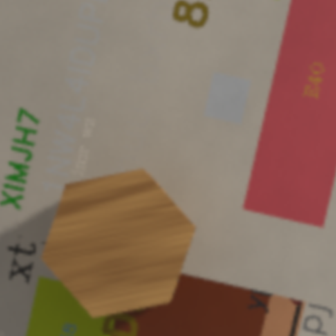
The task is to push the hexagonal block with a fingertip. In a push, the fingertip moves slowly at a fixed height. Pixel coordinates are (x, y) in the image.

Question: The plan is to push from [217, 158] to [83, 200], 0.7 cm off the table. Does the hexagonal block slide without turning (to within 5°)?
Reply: No.
